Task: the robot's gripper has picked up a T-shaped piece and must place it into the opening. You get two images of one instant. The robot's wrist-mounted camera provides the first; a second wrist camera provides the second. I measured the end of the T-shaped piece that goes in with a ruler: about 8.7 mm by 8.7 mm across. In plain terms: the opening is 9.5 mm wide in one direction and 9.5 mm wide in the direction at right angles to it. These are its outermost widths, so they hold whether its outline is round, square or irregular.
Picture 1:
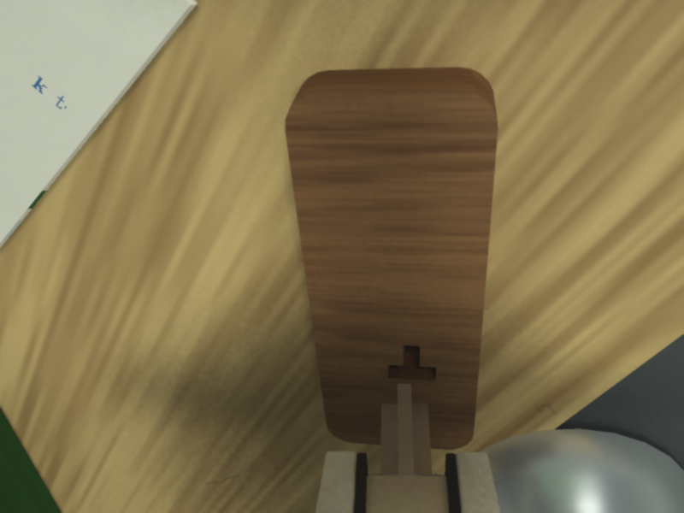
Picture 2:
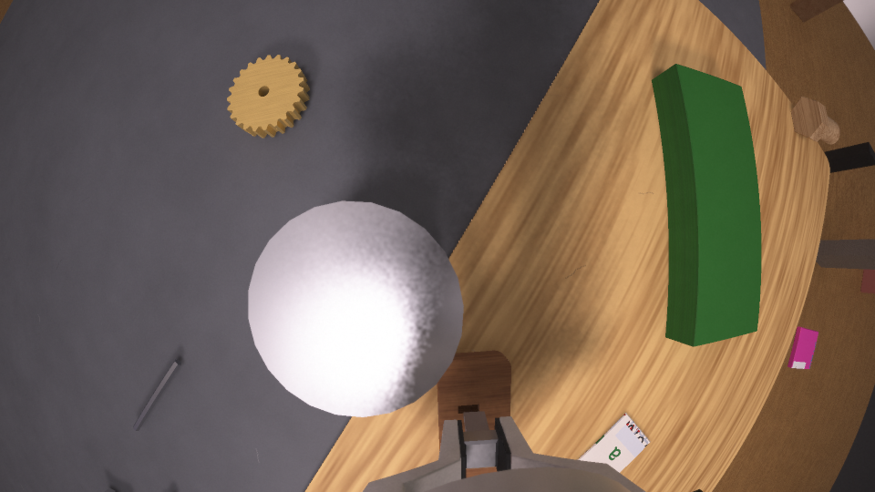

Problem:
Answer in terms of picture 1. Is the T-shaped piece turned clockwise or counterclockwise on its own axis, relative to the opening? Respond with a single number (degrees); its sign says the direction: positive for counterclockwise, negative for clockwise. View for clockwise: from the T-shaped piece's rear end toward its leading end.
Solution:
0
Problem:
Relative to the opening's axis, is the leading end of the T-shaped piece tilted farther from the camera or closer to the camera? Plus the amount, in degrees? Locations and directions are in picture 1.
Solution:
0°
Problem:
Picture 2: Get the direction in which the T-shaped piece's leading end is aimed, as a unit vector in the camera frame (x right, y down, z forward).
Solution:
[0.01, 0.01, 1.00]
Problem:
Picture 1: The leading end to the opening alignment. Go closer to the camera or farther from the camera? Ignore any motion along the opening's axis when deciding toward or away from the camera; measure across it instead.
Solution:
Closer
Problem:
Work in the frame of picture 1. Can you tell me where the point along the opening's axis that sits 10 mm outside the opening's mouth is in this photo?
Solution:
[408, 403]
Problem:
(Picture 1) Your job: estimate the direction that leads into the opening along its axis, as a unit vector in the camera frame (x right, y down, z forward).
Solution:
[0.14, -0.59, 0.79]
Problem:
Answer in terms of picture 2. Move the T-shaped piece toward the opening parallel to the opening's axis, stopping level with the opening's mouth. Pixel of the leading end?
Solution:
[470, 412]
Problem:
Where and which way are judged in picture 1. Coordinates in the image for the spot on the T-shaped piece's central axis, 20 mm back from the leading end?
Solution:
[406, 497]
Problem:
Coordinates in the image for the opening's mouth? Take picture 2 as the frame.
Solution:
[468, 414]
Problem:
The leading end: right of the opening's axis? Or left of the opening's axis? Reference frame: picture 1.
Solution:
Left
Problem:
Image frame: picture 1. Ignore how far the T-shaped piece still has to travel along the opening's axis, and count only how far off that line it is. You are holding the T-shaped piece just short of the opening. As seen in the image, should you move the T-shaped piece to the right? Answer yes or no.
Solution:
Yes
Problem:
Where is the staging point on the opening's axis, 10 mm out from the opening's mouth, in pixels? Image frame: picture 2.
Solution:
[472, 424]
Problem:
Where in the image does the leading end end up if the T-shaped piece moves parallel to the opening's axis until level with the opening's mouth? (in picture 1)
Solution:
[407, 366]
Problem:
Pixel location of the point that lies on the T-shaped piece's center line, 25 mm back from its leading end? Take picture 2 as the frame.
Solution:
[480, 451]
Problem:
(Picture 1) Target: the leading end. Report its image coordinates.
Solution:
[404, 399]
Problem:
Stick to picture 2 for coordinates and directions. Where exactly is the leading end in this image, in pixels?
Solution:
[474, 420]
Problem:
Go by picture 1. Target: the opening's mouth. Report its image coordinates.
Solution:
[411, 363]
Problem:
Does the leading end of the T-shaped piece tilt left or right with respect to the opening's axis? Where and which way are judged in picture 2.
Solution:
Right
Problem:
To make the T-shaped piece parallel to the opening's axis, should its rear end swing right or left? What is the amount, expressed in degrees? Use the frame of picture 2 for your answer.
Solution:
Right, 4°
